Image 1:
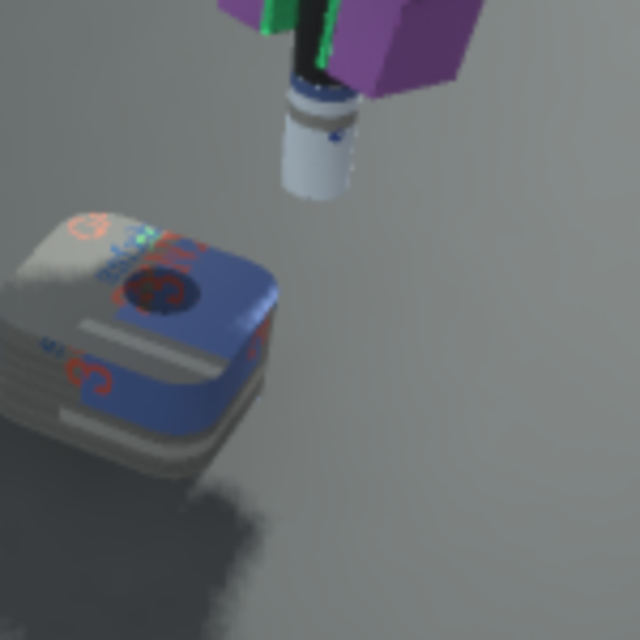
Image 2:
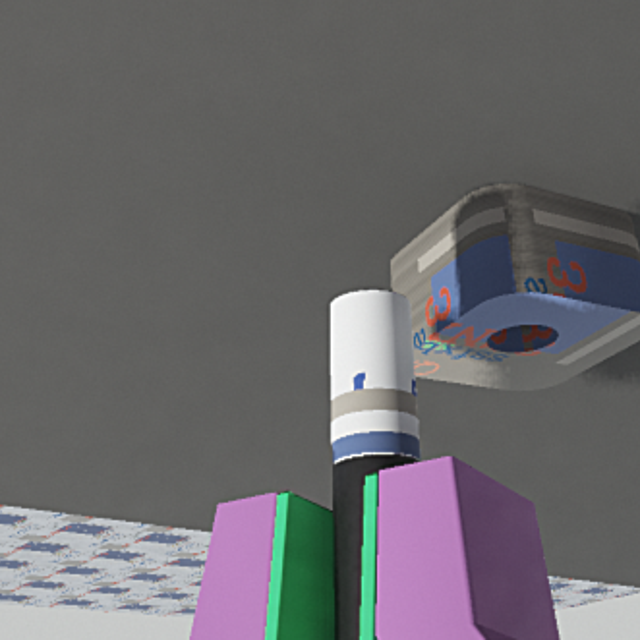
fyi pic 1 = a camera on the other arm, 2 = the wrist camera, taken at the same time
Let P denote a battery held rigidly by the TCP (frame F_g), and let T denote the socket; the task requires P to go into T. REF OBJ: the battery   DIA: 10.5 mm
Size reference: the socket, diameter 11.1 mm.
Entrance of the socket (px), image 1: [161, 290]
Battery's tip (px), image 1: [314, 183]
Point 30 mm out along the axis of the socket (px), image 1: [179, 112]
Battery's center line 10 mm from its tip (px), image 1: [320, 128]
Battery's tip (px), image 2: [370, 303]
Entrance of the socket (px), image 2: [522, 339]
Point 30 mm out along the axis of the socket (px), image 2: [556, 553]
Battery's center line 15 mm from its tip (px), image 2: [374, 421]
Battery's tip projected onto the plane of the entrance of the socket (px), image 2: [368, 276]
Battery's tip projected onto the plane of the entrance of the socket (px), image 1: [311, 203]

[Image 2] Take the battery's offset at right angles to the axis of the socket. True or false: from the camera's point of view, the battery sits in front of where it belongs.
True

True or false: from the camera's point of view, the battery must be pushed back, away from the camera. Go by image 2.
True

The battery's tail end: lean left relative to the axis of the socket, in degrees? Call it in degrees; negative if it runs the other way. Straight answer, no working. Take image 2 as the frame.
1

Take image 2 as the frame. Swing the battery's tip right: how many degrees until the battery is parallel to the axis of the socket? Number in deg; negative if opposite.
-1

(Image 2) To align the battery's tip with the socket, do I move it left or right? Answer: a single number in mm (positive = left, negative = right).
-21

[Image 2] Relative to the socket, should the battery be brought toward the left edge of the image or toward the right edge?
It should be brought toward the right edge.
